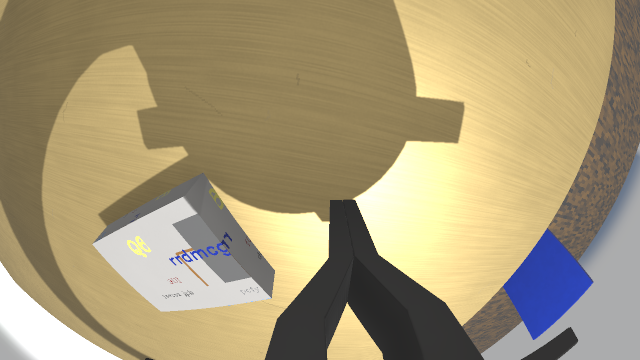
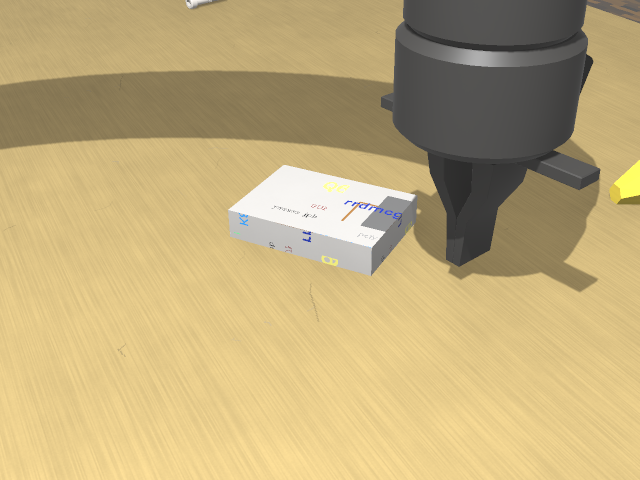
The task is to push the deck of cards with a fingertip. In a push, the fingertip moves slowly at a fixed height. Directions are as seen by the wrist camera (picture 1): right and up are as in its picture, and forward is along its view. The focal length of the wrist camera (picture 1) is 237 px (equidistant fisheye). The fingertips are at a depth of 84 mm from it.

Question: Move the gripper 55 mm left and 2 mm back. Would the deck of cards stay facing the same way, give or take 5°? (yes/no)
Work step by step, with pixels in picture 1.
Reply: The push goes from [341, 226] to [197, 224].
In picture 1, it goes mostly left.
The center of mass is at [173, 261].
The push's line passes above the center of mass.
Pushing left, above the center of mass, turns it counterclockwise.
Answer: no
